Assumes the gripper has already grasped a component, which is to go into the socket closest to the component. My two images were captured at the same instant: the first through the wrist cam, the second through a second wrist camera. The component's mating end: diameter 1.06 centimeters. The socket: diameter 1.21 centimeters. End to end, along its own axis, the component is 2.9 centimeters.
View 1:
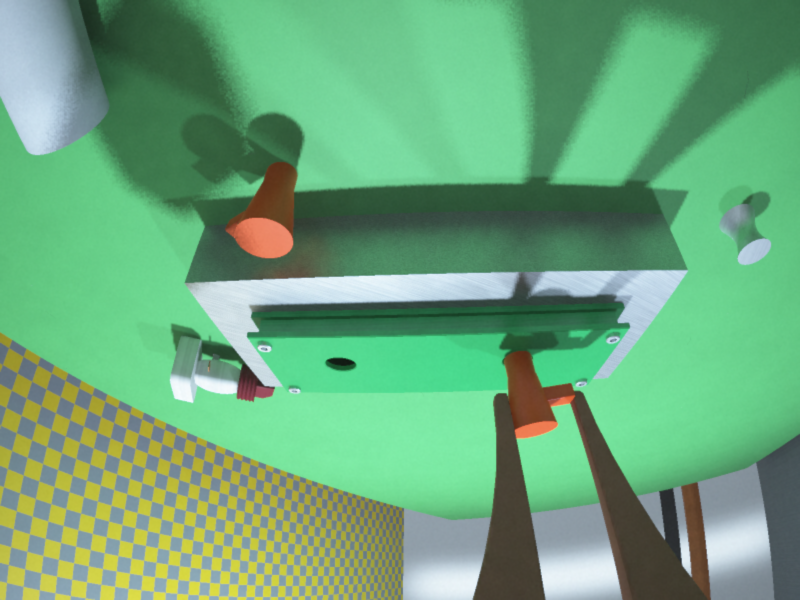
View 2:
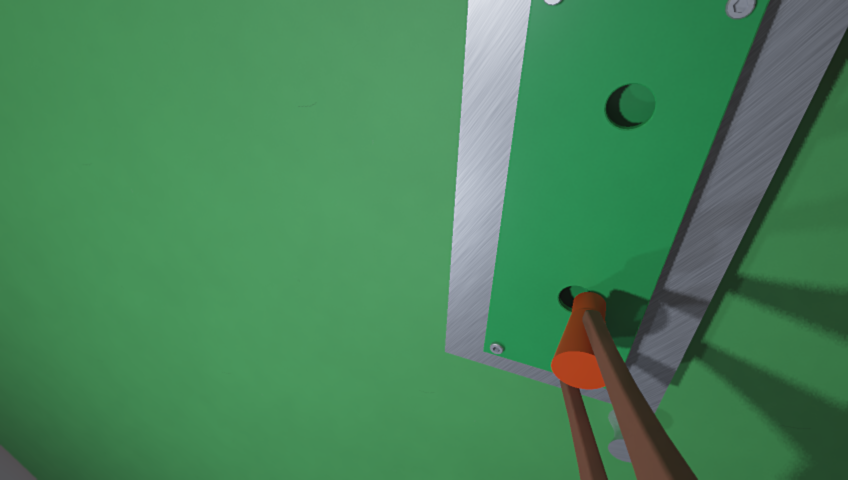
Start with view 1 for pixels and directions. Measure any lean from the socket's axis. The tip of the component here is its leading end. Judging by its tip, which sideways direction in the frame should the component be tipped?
Right

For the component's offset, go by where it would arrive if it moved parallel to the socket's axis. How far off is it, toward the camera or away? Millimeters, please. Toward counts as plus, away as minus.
+4.4 mm
